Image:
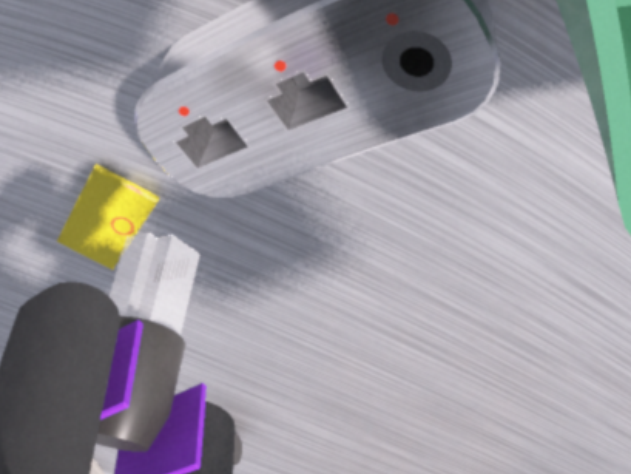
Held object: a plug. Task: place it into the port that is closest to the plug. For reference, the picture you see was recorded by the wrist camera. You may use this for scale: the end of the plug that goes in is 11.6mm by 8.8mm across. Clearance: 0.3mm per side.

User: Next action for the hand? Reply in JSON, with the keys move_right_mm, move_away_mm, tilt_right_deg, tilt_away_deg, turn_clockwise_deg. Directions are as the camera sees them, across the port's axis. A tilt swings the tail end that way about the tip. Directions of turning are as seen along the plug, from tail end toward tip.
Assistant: {"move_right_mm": 1.0, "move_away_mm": -1.7, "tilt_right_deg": -7, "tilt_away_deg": -16, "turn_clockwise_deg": 0}
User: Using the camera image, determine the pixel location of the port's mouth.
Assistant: [211, 144]
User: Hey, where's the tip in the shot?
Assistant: [160, 249]
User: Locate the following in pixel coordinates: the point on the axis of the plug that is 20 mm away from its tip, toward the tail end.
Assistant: [131, 362]
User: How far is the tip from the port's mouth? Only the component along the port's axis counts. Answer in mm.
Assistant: 28.4 mm
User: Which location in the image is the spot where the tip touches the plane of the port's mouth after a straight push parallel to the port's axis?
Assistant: [204, 148]
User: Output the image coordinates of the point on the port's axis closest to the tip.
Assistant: [169, 245]
